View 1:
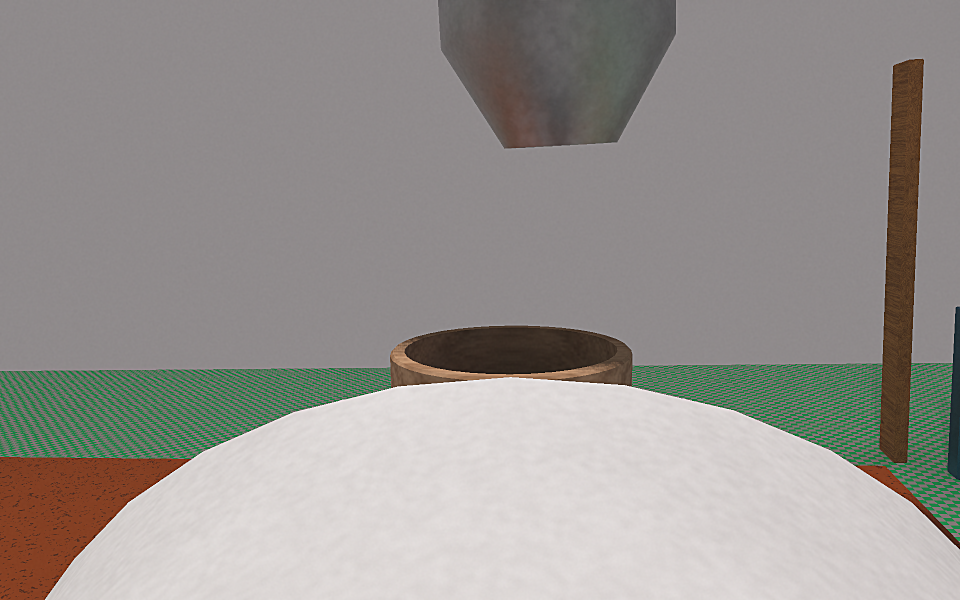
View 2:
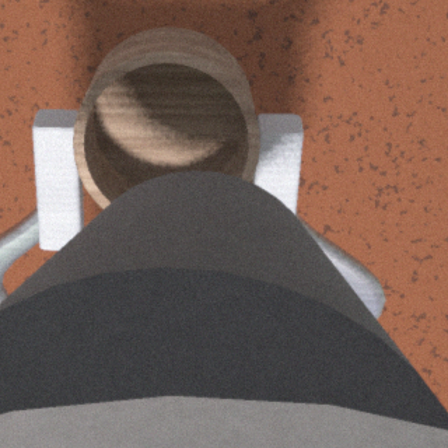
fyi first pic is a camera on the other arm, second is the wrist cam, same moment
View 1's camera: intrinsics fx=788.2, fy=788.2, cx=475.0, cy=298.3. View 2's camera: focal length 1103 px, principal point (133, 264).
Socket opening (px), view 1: (510, 347)
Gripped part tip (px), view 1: (560, 145)
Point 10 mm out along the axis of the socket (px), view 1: (509, 280)
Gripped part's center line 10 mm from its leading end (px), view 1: (557, 67)
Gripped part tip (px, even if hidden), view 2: (202, 237)
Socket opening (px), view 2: (166, 145)
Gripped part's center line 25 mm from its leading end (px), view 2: (196, 298)
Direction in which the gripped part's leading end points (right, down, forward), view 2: [0.09, -0.38, 0.92]
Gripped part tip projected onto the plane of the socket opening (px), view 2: (201, 187)
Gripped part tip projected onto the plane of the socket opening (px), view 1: (560, 360)
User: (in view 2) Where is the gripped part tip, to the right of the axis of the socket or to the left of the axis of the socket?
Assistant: Right
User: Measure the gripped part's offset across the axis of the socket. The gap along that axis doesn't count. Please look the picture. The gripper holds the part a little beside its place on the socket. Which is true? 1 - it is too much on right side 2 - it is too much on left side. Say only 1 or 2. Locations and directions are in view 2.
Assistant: 1
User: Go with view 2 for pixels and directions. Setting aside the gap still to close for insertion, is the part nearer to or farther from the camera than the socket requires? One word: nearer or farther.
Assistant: farther
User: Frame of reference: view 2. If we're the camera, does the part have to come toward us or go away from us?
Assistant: toward us
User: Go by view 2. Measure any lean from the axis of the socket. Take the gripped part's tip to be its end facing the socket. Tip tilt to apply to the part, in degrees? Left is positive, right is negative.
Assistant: +2°
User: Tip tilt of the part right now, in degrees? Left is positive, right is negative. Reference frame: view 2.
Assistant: -2°
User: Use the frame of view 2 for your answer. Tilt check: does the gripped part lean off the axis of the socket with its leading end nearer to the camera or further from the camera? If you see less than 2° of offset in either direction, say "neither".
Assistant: neither
